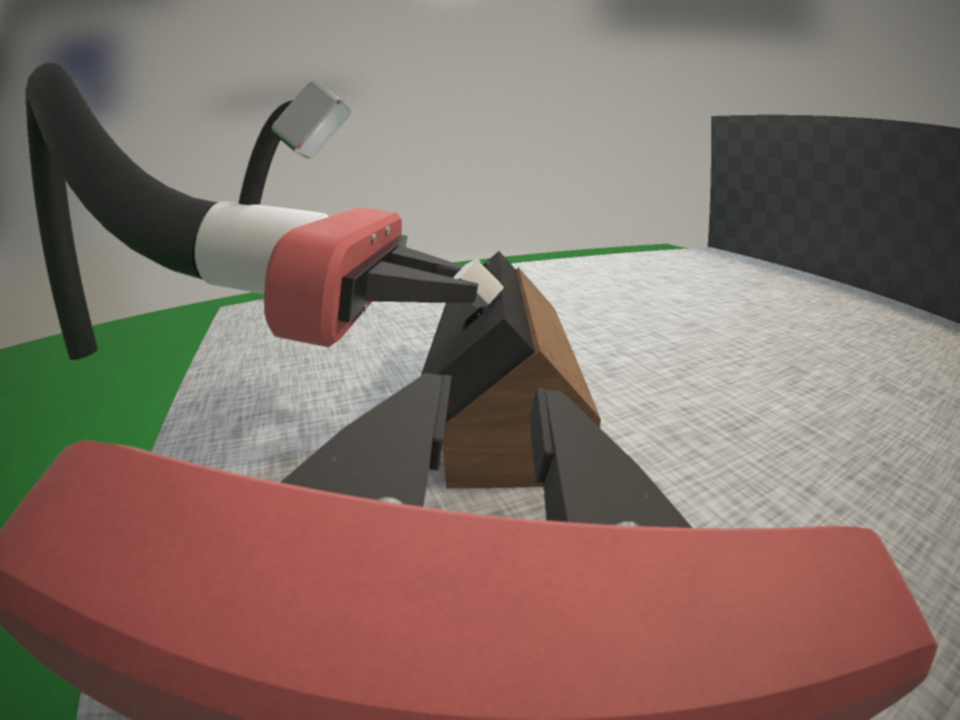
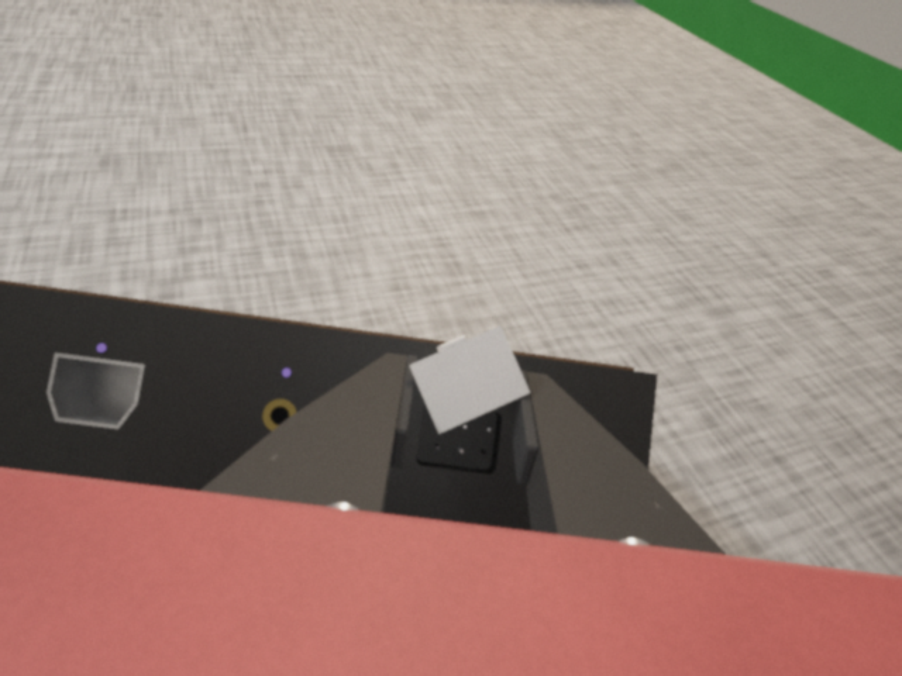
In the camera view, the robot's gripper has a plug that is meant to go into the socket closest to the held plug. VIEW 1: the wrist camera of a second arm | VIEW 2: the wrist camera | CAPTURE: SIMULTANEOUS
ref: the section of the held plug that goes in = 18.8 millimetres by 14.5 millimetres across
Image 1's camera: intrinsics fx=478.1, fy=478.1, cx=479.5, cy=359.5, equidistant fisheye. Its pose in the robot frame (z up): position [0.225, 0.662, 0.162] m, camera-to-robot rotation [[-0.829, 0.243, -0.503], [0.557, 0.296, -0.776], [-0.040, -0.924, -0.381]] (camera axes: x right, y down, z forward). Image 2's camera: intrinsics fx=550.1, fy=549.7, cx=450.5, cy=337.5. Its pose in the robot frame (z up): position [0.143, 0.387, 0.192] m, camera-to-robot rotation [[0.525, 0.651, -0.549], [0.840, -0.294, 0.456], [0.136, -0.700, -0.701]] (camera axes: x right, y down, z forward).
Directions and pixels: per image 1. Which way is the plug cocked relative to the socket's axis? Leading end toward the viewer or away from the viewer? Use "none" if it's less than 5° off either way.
none
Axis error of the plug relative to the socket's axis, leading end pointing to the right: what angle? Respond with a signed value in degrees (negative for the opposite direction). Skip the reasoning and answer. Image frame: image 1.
2.0
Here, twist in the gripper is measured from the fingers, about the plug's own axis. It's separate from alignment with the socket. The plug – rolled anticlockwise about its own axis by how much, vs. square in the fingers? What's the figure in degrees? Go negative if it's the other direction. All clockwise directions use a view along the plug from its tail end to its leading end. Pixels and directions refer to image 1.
31.3
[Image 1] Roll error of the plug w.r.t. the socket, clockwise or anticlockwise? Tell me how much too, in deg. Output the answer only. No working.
Anticlockwise, 31.3°
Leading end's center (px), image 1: [489, 297]
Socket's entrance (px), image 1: [472, 318]
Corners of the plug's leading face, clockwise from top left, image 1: [491, 290], [504, 286], [488, 305], [475, 308]
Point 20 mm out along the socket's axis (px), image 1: [448, 292]
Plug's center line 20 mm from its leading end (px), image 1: [464, 273]
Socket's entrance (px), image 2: [459, 438]
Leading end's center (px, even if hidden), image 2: [459, 377]
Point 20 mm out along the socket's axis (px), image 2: [467, 447]
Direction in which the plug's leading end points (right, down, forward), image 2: [-0.09, 0.06, 0.99]
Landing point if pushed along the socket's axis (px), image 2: [458, 377]
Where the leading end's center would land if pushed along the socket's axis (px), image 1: [492, 300]
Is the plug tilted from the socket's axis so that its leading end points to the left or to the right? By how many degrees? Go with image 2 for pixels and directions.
Left, 1.1°
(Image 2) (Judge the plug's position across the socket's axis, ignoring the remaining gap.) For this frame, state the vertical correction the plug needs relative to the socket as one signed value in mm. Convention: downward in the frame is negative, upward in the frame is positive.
-15 mm
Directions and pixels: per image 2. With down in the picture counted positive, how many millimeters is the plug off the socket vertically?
-15 mm
